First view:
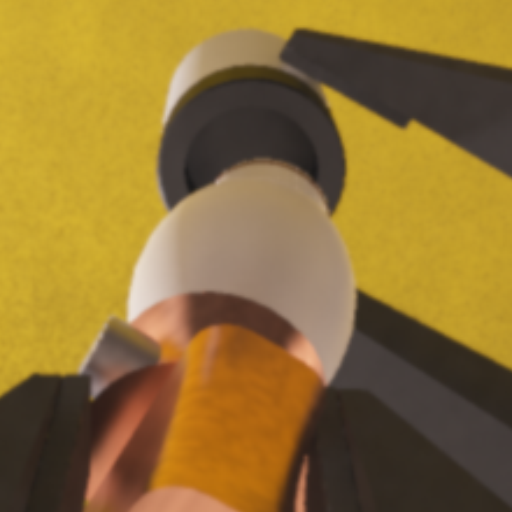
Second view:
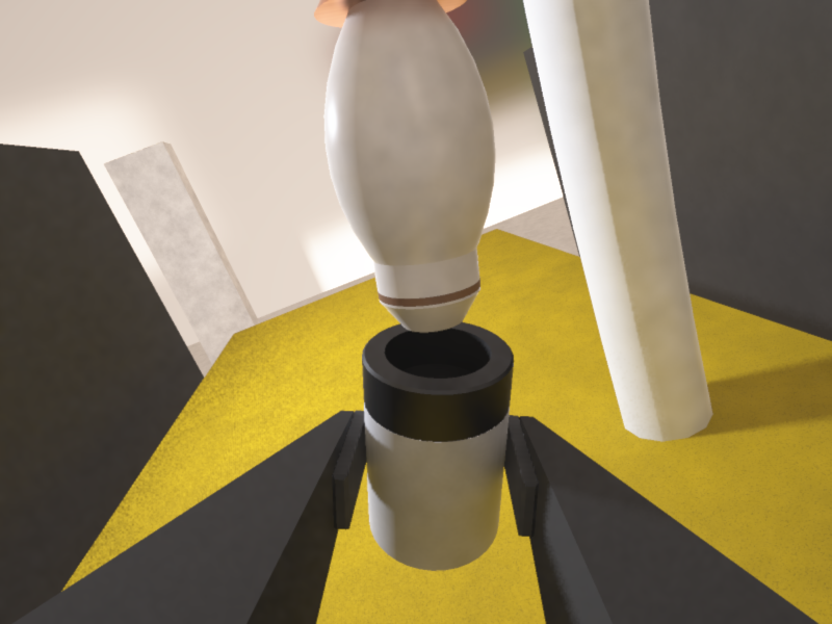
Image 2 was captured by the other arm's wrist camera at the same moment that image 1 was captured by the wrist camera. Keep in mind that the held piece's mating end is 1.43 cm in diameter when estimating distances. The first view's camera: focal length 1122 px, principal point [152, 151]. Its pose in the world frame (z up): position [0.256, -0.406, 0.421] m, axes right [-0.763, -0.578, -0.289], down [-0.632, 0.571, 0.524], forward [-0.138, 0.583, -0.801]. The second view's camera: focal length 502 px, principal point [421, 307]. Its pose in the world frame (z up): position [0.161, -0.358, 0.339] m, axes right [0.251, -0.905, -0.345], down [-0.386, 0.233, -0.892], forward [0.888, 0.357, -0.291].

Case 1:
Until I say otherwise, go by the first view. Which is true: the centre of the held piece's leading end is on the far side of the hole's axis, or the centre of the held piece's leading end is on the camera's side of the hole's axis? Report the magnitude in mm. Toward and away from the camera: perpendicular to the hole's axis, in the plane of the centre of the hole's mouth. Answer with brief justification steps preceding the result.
The first view: tip at [270, 203], hole at [251, 171]
The second view: tip at [433, 320], hole at [437, 350]
Let g be the gap along the axis, d the offset away from the first view's camera, and s the offset to the right in the first view
s ≈ 1.9 mm
In the first view it looks 3.9 mm out along the axis: 0.3 g + 0.95 d - 0.02 s = 3.9
In the second view it looks 4.2 mm out along the axis: 0.88 g - 0.28 d - 0.39 s = 4.2
Solving: g = 6.3 mm, d = 2.2 mm
Final answer: 2.2 mm to the far side
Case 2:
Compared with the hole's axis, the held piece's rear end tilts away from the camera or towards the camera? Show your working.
Tip at [270, 203]
50 mm back along its center line: [195, 464]
If it were straight, that would be at [298, 424]
The difference has a component of 36.5 px away from the camera
At about 11.94 px/mm, that's 36.5 / 11.94 = 3.1 mm
Its rear end leans asin(3.1 / 50) = 4° that way, so its tip points towards the camera
Final answer: Away
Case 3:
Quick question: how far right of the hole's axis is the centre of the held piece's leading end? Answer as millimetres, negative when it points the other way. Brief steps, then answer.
Tip at [270, 203], hole at [251, 171]
Gap along the axis ≈ 6.3 mm
Pushed straight in, it lands at [268, 186]
Its miss has a component of 15.3 px right
Scale that way ≈ 8.28 px/mm
Offset = 15.3 / 8.28 = 1.8 mm
Final answer: 1.8
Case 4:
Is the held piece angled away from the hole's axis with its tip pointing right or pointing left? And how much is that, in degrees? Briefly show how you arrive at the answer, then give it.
Tip at [270, 203]
50 mm back along its center line: [195, 464]
If it were straight, that would be at [298, 424]
The difference has a component of 107.8 px left
At about 13.44 px/mm, that's 107.8 / 13.44 = 8.0 mm
Its rear end leans asin(8.0 / 50) = 9° that way, so its tip points right
Final answer: 9° right
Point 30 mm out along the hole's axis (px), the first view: [259, 264]
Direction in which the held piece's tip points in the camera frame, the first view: [0.21, -0.35, 0.91]
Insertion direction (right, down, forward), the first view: [0.06, -0.28, 0.96]
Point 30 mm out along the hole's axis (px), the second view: [442, 144]
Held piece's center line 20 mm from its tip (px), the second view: [414, 177]
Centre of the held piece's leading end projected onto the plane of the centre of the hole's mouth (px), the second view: [432, 359]
